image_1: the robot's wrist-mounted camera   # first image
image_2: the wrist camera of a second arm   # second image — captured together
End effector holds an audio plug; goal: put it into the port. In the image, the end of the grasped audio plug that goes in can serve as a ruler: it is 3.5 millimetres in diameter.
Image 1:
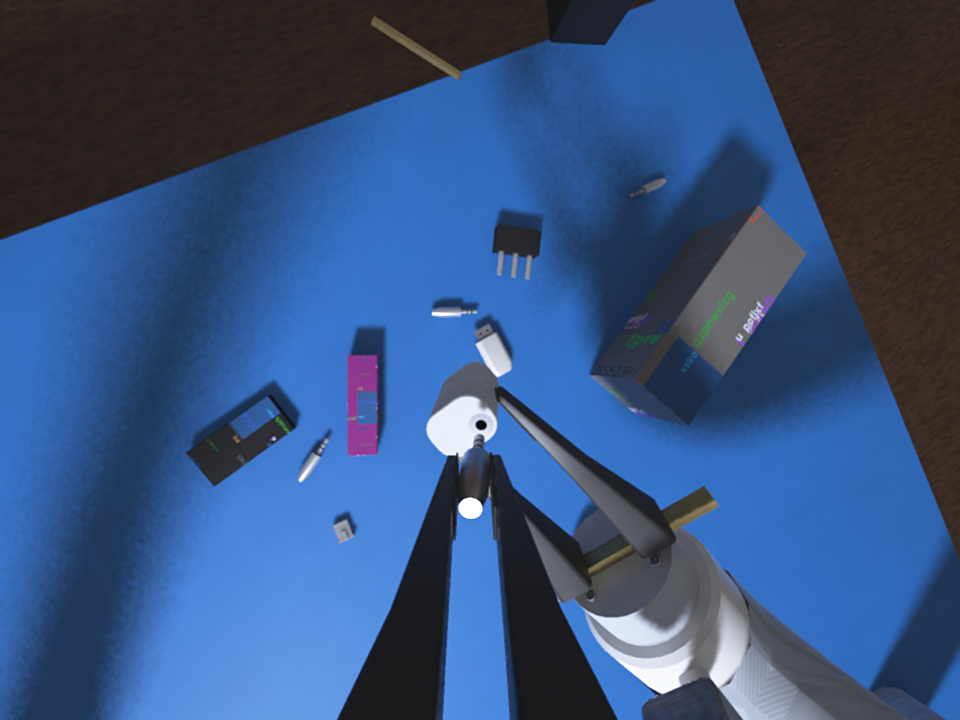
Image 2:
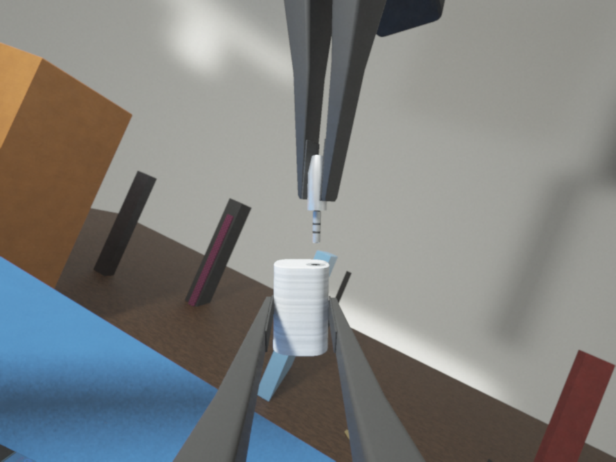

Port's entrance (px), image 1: [481, 425]
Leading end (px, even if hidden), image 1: [479, 437]
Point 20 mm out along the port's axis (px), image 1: [477, 454]
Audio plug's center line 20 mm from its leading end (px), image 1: [475, 471]
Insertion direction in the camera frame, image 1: [0.07, -0.29, 0.95]
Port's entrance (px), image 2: [315, 264]
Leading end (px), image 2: [316, 243]
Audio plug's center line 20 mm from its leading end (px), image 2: [317, 196]
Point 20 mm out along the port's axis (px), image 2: [316, 218]
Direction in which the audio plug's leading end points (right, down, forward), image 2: [-0.02, 1.00, 0.05]
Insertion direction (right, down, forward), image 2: [-0.02, 1.00, 0.06]
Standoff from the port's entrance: 9 mm
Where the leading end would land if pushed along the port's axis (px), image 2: [315, 264]
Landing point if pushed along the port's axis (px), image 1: [481, 424]
